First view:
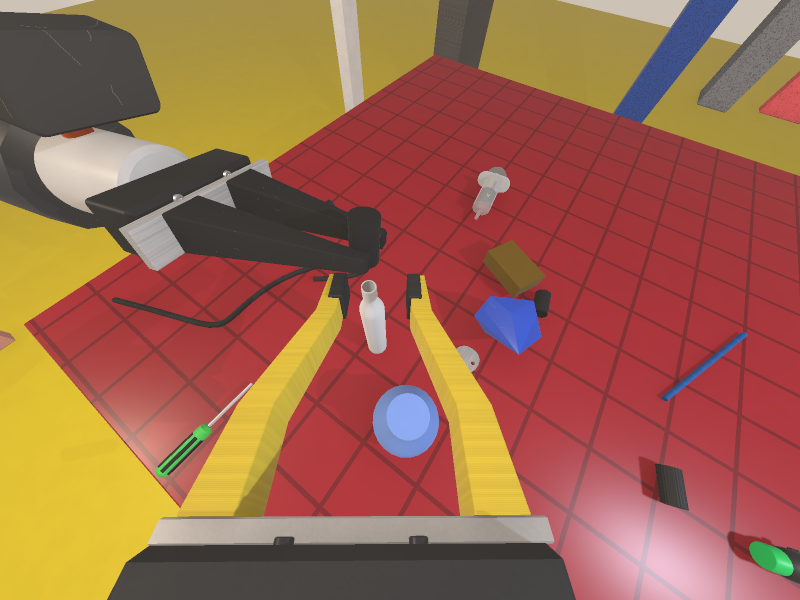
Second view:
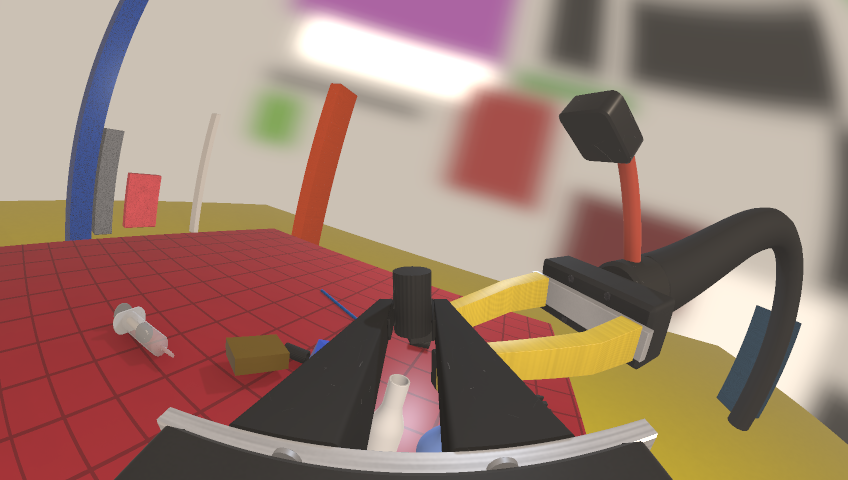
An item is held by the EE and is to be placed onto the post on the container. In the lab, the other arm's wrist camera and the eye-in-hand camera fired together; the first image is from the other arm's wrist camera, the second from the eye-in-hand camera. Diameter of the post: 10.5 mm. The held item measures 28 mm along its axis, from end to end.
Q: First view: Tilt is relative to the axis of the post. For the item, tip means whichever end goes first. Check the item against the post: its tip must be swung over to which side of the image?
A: Right
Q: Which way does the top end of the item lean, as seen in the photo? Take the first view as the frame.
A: Right
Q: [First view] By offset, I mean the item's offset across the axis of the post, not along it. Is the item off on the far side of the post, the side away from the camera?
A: Yes
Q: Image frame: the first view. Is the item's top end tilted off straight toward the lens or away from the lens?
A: Away from the lens, 13 degrees.
